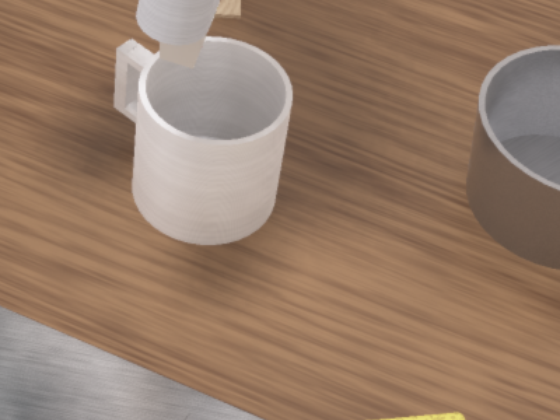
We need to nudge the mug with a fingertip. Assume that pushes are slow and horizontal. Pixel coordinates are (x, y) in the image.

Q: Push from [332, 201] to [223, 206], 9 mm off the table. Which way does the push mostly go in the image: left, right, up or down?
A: left

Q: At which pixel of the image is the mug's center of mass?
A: [201, 143]

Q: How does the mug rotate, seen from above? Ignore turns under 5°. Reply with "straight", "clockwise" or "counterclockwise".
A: clockwise
